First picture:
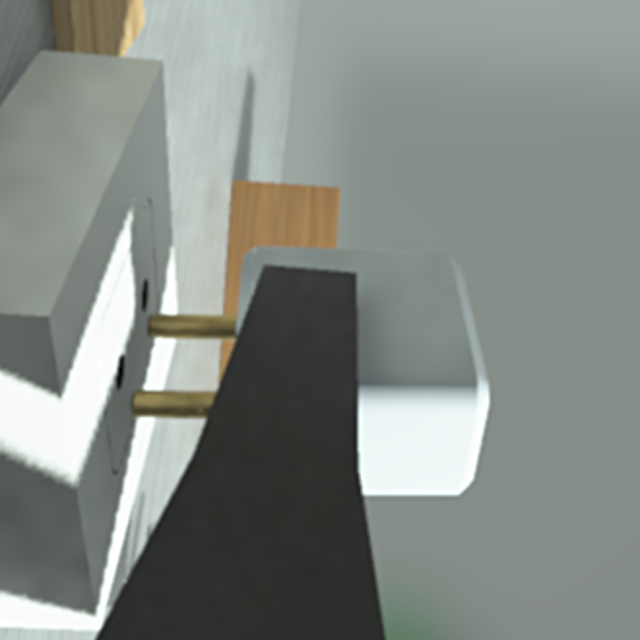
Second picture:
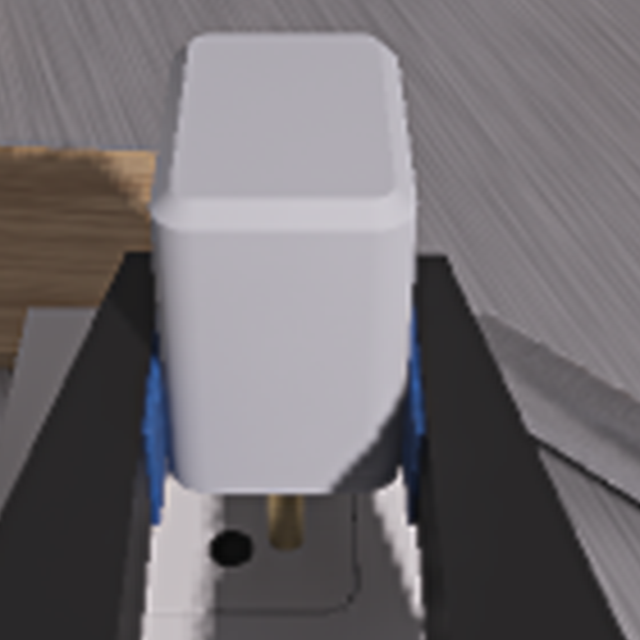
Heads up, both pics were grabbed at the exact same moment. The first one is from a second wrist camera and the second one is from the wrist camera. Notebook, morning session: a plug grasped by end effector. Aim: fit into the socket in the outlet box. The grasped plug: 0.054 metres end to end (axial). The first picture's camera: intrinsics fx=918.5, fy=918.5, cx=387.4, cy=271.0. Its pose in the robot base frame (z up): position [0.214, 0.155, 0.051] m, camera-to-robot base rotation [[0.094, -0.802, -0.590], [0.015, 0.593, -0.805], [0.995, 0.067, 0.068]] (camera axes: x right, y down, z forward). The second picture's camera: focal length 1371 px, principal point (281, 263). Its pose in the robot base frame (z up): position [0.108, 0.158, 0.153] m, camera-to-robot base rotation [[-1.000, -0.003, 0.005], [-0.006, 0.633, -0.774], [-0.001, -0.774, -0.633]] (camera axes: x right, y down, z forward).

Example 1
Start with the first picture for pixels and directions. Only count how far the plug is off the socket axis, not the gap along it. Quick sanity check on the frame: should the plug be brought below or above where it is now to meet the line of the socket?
Above
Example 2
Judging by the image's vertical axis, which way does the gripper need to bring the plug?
Up
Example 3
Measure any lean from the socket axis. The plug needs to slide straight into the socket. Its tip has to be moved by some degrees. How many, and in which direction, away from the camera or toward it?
2 degrees, away from the camera.
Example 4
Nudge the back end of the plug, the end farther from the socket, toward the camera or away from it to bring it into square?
Toward the camera
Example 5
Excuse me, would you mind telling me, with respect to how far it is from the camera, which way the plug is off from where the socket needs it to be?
Too far from the camera
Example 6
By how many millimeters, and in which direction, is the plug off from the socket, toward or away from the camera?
4.5 mm away from the camera
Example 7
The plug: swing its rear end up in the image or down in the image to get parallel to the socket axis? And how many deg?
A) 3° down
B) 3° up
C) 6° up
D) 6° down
A
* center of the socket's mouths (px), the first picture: (133, 331)
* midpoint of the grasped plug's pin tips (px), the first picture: (141, 363)
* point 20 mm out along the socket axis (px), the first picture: (258, 339)
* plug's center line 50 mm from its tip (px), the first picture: (440, 367)
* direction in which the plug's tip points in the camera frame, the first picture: [-0.99, -0.03, -0.11]
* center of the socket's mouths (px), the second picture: (233, 489)
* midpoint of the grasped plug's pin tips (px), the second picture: (286, 484)
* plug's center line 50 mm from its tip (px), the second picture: (283, 143)
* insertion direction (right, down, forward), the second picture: [0.00, 0.77, 0.63]
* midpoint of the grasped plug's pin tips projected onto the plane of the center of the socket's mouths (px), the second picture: (286, 489)
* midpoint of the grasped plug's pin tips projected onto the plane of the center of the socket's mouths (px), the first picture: (136, 362)
